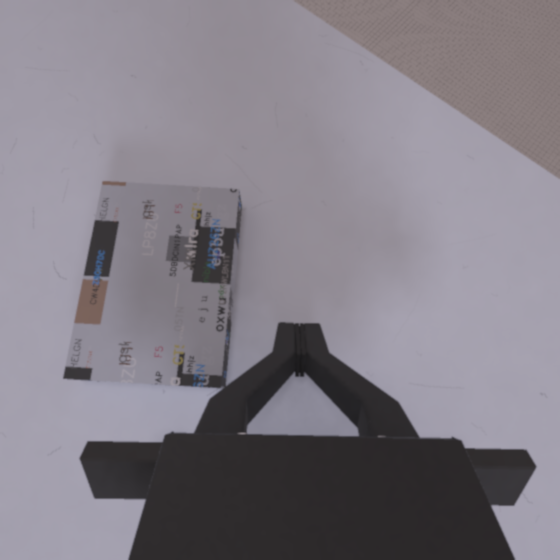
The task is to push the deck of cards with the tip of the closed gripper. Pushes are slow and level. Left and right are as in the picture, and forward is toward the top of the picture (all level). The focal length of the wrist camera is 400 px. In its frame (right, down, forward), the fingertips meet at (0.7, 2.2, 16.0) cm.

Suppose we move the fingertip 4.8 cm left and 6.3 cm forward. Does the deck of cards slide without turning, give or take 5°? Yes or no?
No

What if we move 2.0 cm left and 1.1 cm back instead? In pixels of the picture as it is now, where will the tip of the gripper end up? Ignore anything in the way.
(248, 361)
